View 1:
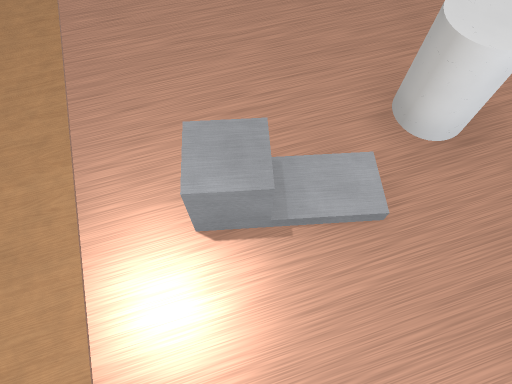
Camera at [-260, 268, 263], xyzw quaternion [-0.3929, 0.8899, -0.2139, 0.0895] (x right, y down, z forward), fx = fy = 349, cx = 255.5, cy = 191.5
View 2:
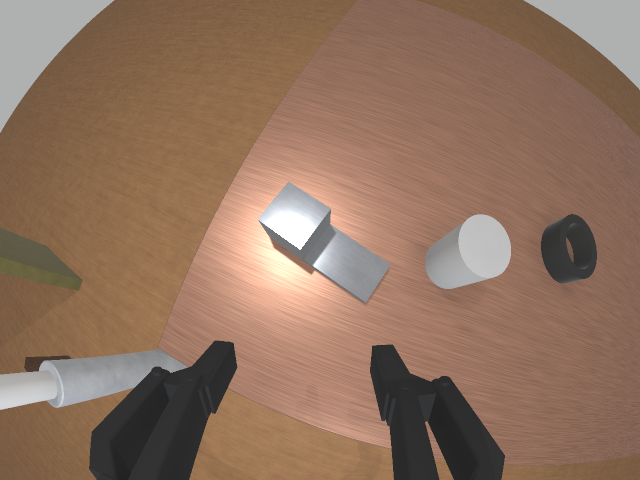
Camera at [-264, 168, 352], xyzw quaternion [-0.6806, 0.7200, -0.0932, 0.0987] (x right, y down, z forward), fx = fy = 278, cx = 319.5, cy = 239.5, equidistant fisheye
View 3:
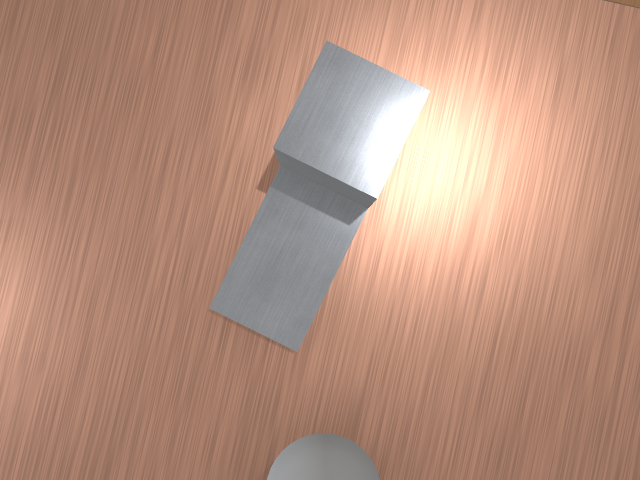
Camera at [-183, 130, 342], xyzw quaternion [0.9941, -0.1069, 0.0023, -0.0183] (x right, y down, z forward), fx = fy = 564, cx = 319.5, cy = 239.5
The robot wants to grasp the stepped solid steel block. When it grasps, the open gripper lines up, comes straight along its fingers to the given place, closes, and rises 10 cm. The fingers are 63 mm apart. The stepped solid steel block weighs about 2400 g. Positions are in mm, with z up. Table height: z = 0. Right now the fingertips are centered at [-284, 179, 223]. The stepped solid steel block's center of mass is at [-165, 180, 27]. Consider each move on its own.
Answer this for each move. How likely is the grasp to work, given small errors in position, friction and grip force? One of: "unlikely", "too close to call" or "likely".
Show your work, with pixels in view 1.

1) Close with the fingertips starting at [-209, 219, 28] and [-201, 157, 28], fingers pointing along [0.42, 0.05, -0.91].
Open fingertips: [255, 254] and [308, 193]
Their height above the table: 28 mm
Way in: clear.
Between the pads: nothing. They close 5 mm to the side of it.
Answer: unlikely

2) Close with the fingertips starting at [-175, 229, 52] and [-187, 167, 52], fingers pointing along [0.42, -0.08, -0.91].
Open fingertips: [210, 217] and [289, 173]
Their height above the table: 52 mm
Way in: clear.
The fingers overlap it by 18 mm from their tips.
They meet a corner or a slope.
That's too steep for friction to hold.
Answer: unlikely
